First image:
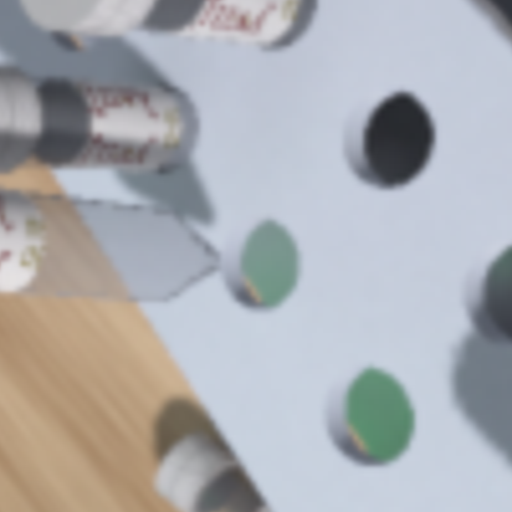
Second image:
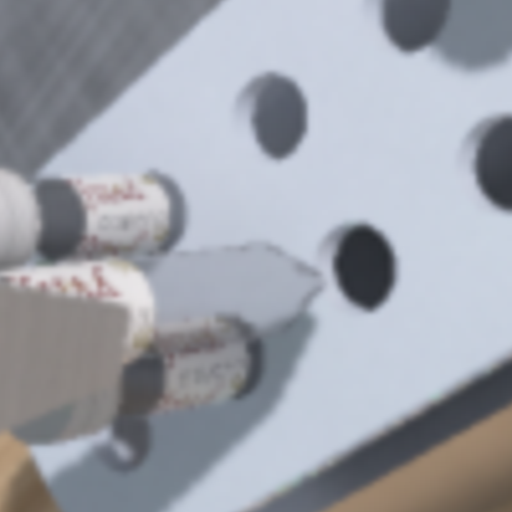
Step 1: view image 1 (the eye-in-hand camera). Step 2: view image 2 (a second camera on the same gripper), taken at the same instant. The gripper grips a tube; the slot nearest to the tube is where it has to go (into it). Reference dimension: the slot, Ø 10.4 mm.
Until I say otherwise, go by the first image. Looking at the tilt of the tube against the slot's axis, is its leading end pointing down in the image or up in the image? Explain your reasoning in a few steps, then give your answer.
Leading end at (212, 261)
30 mm back along its center line: (11, 241)
If it were straight, that would be at (18, 267)
The difference has a component of 26.4 px up in the image
At about 10.43 px/mm, that's 26.4 / 10.43 = 2.5 mm
Its rear end leans asin(2.5 / 30) = 5° that way, so its leading end points down in the image
Answer: Down
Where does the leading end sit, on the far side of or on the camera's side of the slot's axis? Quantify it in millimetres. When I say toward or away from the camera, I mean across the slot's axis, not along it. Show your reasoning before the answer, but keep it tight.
The first image: leading end at (212, 261), slot at (259, 263)
The second image: leading end at (316, 282), slot at (354, 268)
Let g be the gap along the axis, d the offset away from the first image's camera, and s the offset downward in the first image
s ≈ -0.5 mm
In the first image it looks 4.9 mm out along the axis: 0.57 g + 0.82 d = 4.9
In the second image it looks 1.0 mm across the axis (down is positive): 0.98 d + 0.21 s = 1.0
Solving: g = 7.0 mm, d = 1.1 mm
Answer: Far side, 1.1 mm
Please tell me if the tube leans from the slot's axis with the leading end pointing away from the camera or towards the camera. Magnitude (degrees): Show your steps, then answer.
Leading end at (212, 261)
30 mm back along its center line: (11, 241)
If it were straight, that would be at (18, 267)
The difference has a component of 7.6 px away from the camera
At about 7.53 px/mm, that's 7.6 / 7.53 = 1.0 mm
Its rear end leans asin(1.0 / 30) = 2° that way, so its leading end points towards the camera
Answer: Towards, 2 degrees
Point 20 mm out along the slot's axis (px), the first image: (142, 267)
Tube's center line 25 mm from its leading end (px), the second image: (156, 305)
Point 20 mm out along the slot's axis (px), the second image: (249, 280)
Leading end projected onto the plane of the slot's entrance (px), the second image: (350, 277)
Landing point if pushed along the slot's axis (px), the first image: (250, 259)
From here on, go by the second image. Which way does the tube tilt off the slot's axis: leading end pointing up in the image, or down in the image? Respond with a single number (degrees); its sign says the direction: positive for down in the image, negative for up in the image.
-1
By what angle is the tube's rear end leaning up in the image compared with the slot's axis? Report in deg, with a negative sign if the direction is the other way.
-1
